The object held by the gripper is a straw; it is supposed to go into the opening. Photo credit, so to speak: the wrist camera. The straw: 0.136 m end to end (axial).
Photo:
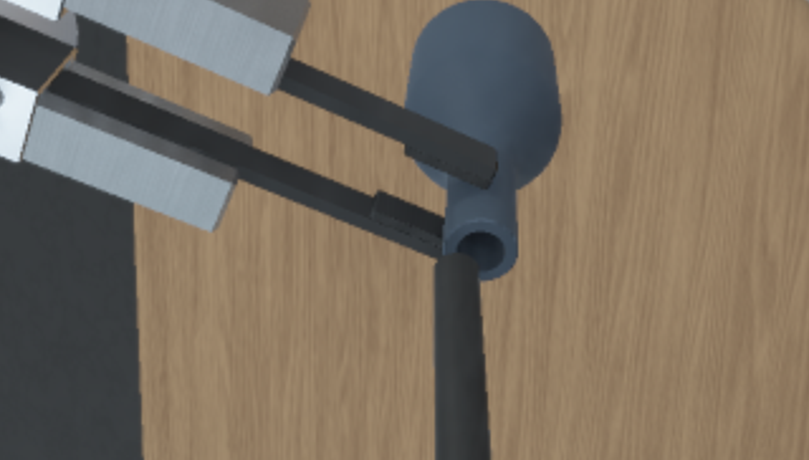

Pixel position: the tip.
(456, 270)

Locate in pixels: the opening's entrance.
(480, 252)

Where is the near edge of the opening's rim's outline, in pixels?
(481, 231)

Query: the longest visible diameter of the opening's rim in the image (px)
49

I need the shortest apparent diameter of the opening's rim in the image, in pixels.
40

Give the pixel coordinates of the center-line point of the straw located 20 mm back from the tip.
(458, 340)

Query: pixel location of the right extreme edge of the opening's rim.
(505, 252)

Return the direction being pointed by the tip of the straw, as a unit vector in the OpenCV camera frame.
[-0.04, -0.63, 0.77]

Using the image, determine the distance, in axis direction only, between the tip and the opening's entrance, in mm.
3.3

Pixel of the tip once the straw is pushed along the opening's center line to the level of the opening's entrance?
(456, 261)

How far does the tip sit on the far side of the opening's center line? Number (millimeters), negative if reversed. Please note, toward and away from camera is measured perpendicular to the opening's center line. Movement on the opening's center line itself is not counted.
2.5

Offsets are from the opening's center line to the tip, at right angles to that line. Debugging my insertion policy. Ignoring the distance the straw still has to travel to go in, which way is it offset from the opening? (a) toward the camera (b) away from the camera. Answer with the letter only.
b

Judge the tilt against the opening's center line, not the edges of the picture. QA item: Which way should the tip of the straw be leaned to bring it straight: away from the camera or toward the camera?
The tip should be leaned 5° away from the camera.

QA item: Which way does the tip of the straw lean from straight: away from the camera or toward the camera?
The tip leans 5° toward the camera.

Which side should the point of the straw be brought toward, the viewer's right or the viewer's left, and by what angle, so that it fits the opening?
The viewer's right, 3°

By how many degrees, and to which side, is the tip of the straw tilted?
3° to the left
